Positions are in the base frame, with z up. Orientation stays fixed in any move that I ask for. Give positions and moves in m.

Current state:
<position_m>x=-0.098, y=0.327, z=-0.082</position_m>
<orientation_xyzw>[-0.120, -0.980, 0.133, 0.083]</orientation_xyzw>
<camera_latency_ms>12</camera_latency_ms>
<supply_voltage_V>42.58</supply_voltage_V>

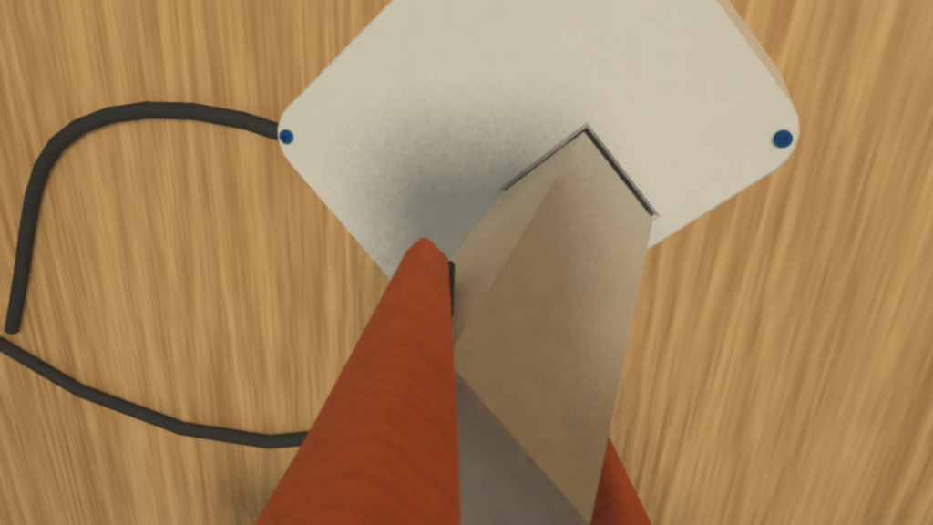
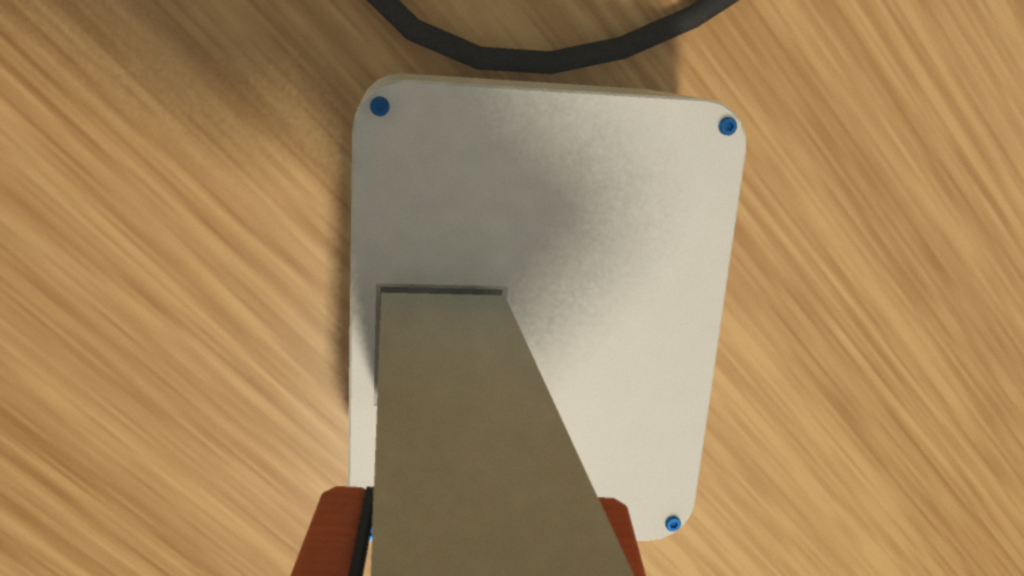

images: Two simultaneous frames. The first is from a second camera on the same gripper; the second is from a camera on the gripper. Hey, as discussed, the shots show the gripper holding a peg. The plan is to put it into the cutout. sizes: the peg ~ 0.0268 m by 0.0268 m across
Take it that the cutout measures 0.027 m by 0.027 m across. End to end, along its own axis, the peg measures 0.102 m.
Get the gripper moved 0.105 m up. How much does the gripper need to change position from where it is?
x=0.000, y=0.000, z=0.105
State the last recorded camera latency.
12 ms
